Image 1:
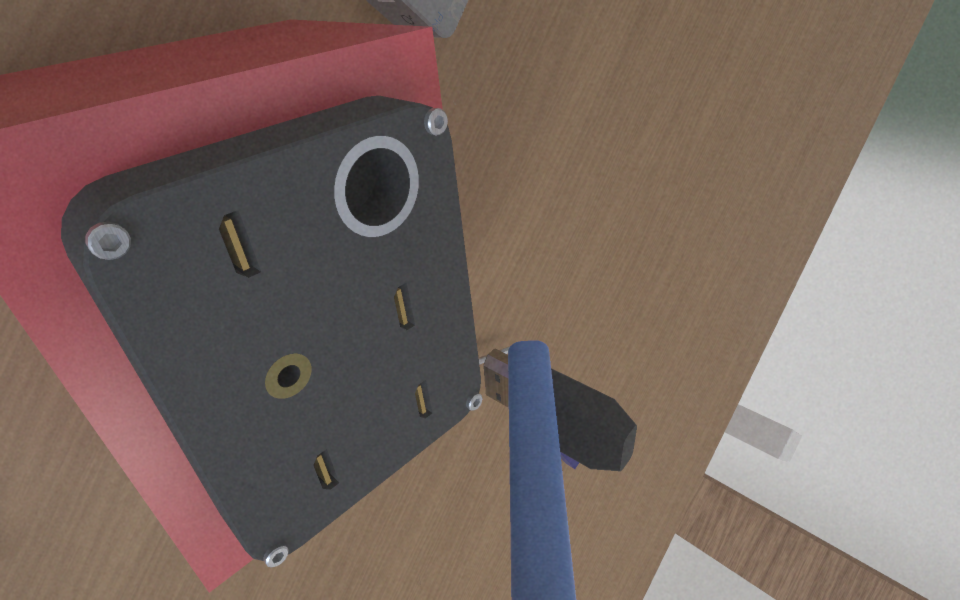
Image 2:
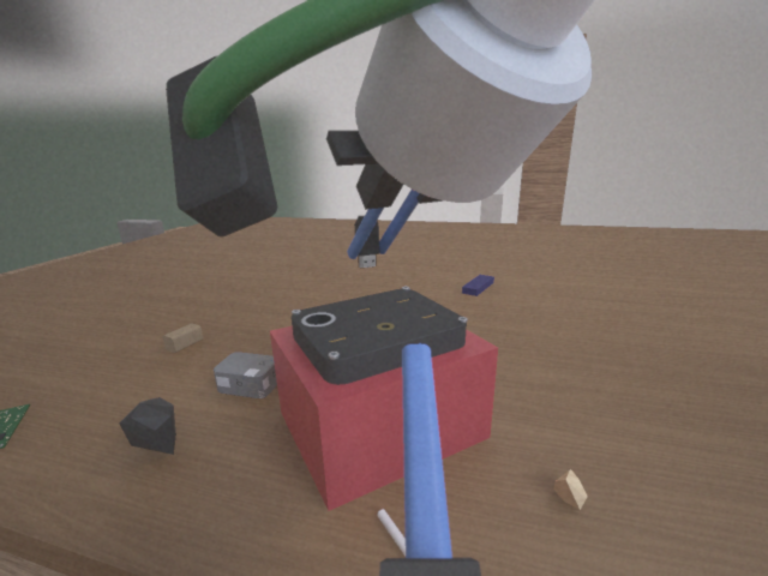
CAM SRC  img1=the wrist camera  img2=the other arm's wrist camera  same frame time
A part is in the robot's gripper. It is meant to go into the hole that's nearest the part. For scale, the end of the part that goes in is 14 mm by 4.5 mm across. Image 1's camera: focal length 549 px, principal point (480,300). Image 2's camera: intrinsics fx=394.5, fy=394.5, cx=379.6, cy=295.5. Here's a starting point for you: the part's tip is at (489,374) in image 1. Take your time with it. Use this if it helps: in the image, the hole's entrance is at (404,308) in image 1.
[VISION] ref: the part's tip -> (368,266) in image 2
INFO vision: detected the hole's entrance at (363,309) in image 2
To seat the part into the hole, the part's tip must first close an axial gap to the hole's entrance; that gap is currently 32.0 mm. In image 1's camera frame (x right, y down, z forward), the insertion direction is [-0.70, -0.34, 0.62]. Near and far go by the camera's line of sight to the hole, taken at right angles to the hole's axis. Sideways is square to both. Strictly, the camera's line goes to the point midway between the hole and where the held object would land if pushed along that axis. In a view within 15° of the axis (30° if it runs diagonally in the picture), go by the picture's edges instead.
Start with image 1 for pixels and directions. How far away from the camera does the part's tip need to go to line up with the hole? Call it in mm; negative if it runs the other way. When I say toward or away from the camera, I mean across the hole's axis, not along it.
-4.4

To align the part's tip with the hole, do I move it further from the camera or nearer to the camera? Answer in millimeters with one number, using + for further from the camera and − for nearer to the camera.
-4.4

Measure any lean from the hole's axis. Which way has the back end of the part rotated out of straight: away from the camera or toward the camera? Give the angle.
Away from the camera, 5°

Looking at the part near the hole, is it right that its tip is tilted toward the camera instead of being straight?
Yes

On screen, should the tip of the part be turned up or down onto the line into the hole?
up

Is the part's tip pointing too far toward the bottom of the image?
Yes
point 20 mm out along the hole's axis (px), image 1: (453,336)
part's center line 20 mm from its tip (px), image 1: (560,412)
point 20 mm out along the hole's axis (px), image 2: (361,283)
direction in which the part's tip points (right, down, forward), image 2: [0.03, 0.97, 0.26]
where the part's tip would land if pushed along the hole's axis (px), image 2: (369,307)
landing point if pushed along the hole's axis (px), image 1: (407,325)
